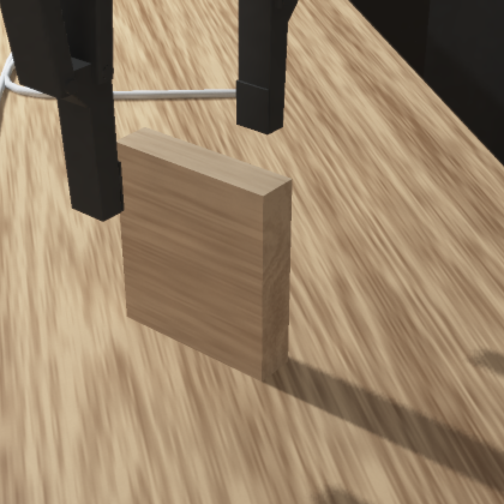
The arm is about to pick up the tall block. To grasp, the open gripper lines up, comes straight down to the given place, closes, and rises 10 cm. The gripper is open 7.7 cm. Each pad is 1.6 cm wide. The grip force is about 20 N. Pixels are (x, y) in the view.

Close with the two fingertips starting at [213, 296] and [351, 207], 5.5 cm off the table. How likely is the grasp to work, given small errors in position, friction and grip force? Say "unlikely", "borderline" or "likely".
borderline
